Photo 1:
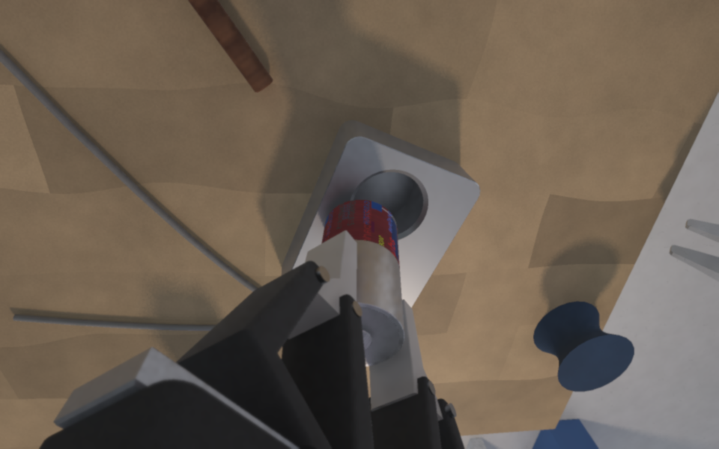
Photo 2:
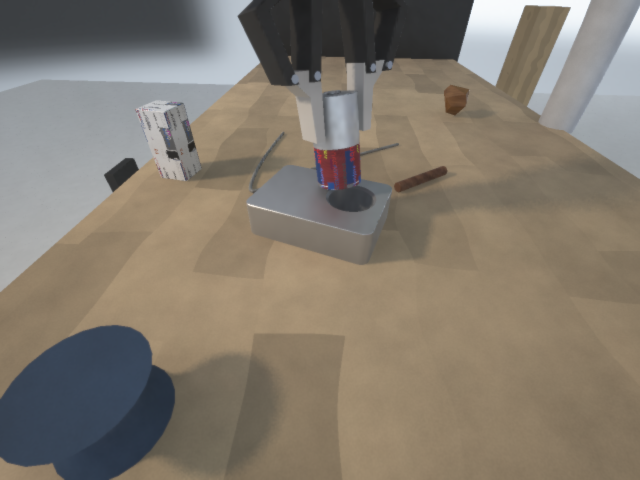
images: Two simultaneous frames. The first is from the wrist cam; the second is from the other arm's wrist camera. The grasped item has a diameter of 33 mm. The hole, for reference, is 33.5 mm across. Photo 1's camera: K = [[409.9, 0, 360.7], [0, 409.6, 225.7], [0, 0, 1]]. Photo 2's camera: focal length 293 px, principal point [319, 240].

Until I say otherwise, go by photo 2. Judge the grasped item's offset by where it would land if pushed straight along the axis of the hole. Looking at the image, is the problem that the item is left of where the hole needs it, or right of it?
It's left of it.
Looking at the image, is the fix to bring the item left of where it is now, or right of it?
The fix is to bring it right.
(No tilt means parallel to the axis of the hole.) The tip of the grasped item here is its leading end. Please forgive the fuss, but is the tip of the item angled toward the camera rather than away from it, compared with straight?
Yes
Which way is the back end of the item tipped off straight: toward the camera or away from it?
The back end is tipped away from the camera.
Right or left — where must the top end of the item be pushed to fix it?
It must be pushed to the right.
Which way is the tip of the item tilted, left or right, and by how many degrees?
Right, 8 degrees
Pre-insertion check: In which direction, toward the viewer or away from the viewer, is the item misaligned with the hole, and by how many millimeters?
Away from the viewer, 12.8 mm
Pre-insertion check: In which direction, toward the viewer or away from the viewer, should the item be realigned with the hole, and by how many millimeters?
Toward the viewer, 12.8 mm
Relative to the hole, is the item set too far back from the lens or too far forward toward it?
Too far back from the lens, 12.8 mm.
